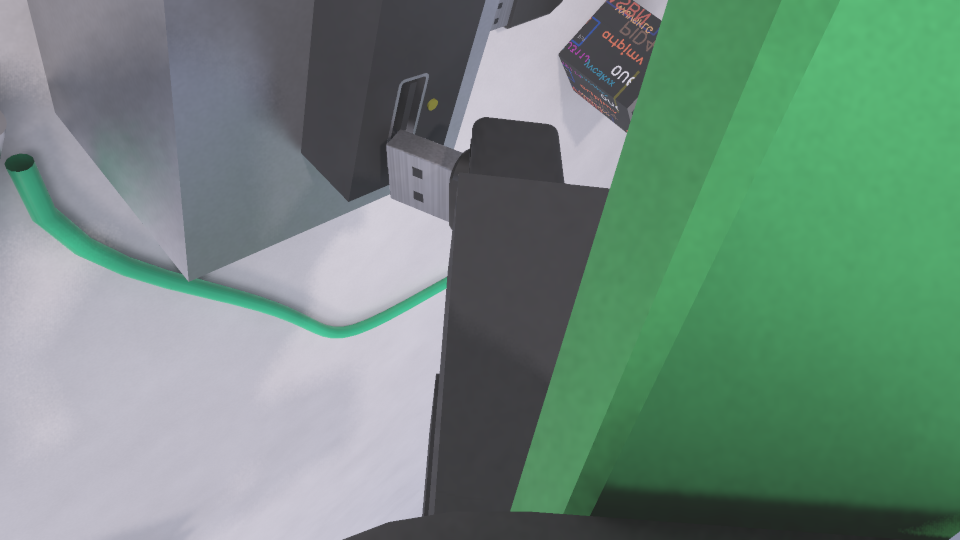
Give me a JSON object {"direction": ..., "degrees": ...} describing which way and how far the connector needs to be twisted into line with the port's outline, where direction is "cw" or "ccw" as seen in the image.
{"direction": "cw", "degrees": 10.0}
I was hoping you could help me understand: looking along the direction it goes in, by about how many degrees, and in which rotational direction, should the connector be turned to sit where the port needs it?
10.0° clockwise
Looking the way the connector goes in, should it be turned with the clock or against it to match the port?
With it
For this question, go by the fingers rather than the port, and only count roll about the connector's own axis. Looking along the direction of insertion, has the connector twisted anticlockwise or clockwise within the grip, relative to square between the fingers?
anticlockwise
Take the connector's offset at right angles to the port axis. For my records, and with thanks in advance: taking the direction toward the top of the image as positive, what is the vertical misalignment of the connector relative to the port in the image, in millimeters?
-7.4 mm
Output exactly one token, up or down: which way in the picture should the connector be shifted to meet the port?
up
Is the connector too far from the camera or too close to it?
Too far from the camera, by 4.8 mm.
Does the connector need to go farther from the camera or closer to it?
Closer to the camera, by 4.8 mm.
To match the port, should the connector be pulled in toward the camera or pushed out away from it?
Pulled in
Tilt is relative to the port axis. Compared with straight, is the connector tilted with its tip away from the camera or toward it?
It's tilted with its tip toward the camera.
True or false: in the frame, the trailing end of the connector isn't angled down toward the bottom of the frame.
True
